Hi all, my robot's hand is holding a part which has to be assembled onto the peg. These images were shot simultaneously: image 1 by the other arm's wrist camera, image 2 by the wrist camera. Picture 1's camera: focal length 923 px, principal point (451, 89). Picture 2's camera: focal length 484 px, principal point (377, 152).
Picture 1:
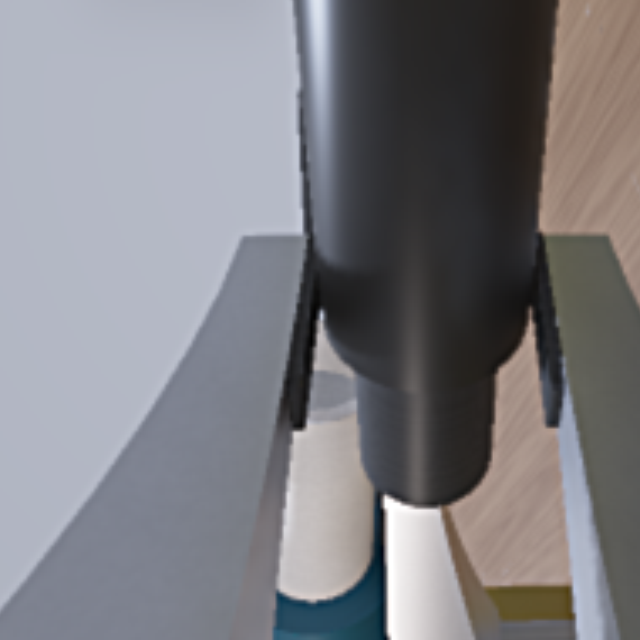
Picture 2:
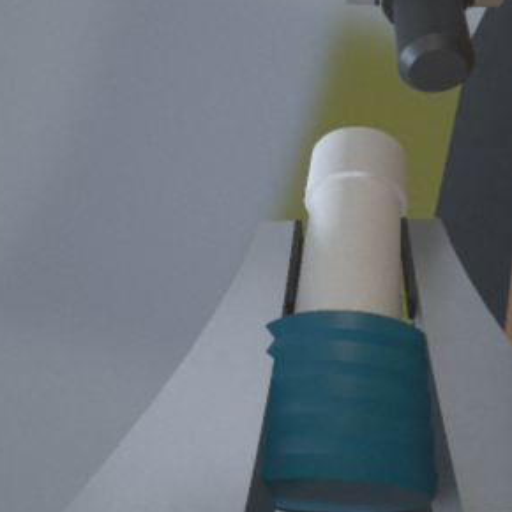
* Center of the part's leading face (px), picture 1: (317, 362)
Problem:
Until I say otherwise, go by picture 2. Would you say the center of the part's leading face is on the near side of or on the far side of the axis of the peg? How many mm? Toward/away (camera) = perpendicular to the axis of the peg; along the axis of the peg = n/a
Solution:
Far side, 17.2 mm
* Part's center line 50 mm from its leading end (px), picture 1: (317, 585)
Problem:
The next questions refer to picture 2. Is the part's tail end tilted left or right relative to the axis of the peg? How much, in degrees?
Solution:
Left, 3°
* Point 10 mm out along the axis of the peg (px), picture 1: (426, 507)
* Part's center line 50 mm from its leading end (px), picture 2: (339, 421)
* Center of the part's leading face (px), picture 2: (359, 160)
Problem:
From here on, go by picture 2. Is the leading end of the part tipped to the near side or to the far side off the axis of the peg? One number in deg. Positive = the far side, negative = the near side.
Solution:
5
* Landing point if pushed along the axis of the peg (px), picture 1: (313, 328)
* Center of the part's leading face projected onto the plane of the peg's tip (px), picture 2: (359, 136)
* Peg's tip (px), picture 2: (437, 71)
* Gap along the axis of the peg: 6.6 mm
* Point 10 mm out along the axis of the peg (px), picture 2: (443, 109)
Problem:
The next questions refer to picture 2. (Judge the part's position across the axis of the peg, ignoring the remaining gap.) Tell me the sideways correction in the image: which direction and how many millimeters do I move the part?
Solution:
Right, 16.8 mm
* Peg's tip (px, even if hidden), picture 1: (426, 457)
